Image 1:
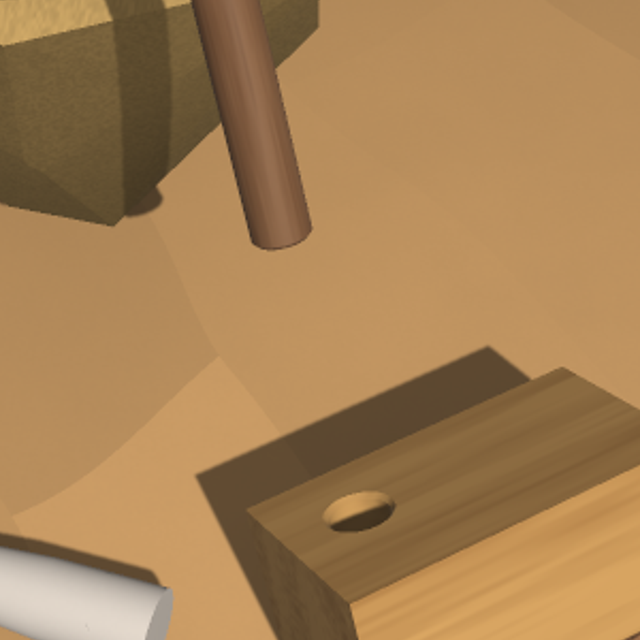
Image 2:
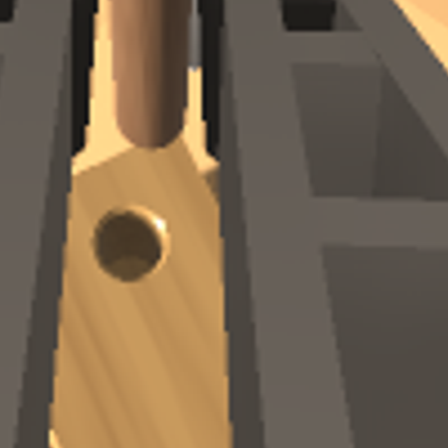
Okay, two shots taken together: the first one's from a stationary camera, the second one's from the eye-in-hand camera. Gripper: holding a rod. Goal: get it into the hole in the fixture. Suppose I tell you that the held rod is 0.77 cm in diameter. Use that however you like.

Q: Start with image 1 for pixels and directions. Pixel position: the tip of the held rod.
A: x=282, y=238
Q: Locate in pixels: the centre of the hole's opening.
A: x=358, y=511
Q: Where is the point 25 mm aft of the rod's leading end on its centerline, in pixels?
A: x=235, y=43
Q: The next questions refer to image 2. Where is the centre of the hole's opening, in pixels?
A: x=130, y=242
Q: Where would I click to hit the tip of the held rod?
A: x=150, y=116
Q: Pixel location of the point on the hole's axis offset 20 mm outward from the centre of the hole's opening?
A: x=130, y=189
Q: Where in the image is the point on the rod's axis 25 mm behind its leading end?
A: x=150, y=15
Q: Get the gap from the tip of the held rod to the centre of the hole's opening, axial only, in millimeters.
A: 39 mm
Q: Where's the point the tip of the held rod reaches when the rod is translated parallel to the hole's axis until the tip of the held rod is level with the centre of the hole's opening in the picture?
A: x=147, y=230
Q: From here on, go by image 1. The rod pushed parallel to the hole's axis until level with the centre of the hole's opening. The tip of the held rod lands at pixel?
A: x=347, y=505
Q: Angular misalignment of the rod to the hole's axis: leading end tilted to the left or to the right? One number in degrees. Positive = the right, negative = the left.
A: 0
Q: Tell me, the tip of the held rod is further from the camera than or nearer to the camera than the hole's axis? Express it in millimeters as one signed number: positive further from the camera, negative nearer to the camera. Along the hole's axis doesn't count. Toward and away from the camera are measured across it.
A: 2
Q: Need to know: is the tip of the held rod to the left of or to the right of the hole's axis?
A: Left
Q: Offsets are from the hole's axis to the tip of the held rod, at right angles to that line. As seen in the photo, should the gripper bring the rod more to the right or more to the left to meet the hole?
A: It should bring it more to the right.
